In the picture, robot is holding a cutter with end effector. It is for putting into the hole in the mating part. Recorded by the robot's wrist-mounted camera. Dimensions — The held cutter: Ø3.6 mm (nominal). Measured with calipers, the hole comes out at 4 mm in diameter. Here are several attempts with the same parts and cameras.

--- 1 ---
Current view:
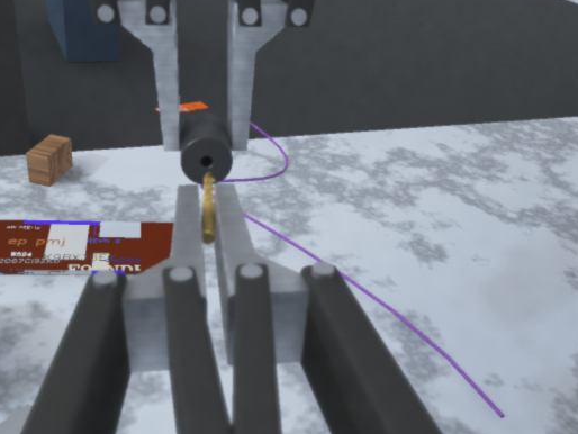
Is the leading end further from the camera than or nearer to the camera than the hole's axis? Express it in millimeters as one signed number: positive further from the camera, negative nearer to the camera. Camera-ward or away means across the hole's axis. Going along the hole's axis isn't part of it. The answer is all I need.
4
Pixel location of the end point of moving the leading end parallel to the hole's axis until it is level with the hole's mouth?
(209, 172)

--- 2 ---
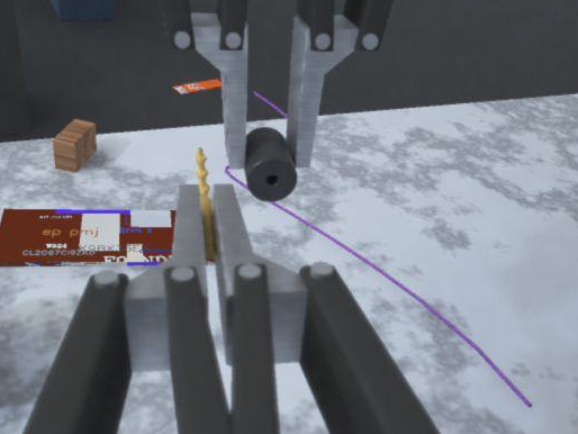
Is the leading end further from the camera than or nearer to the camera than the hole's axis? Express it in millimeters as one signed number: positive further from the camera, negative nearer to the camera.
-15
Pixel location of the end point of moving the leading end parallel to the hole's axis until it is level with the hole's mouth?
(200, 152)

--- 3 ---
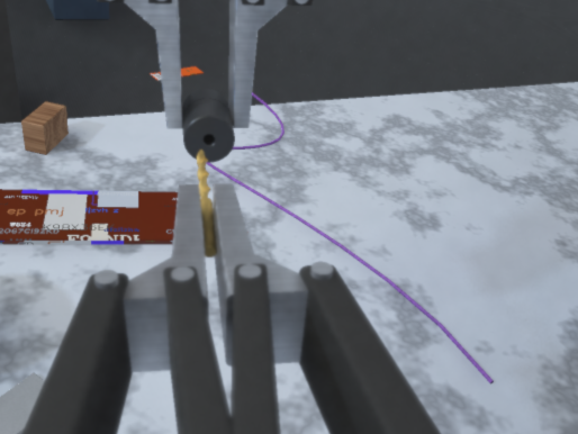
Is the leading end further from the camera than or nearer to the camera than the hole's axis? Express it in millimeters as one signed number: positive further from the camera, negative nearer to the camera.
0
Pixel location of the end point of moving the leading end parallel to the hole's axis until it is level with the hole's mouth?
(200, 141)

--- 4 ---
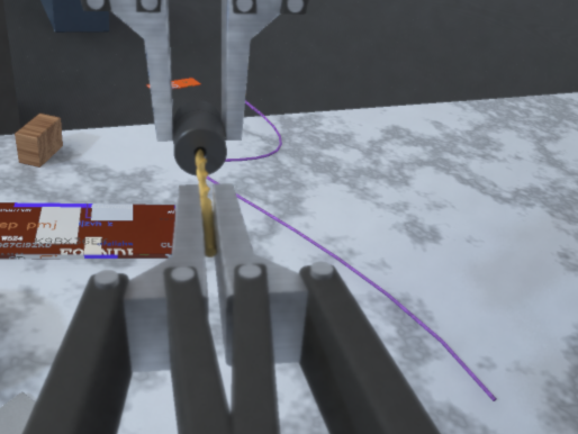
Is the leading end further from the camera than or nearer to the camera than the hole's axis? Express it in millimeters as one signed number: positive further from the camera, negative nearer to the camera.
0
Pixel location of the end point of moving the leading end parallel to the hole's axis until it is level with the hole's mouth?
(200, 153)

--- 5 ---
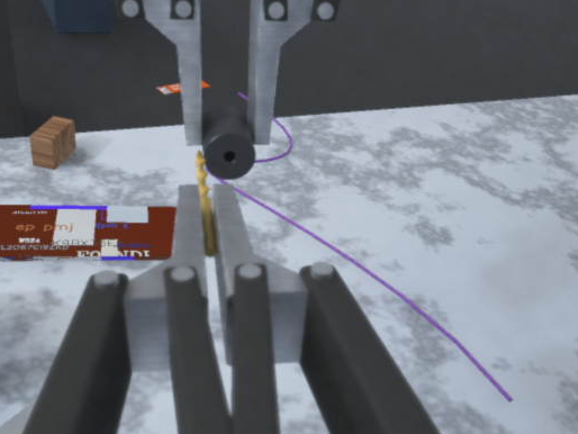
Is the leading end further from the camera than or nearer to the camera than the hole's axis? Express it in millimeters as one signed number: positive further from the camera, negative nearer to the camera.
-3
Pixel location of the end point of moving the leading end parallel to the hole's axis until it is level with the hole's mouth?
(199, 152)
